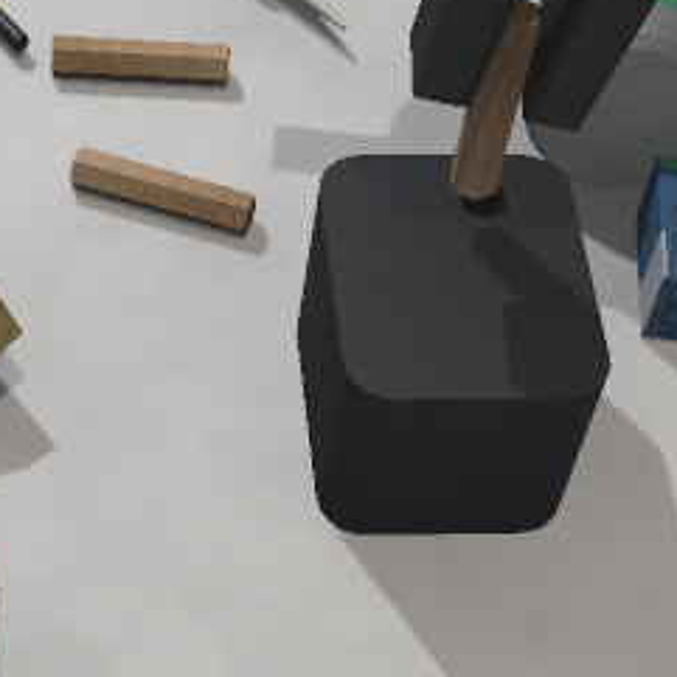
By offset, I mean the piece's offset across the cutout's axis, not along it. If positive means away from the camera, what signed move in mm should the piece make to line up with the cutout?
+5.1 mm

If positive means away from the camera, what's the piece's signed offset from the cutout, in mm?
-5.1 mm

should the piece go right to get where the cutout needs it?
yes

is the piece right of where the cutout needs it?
no
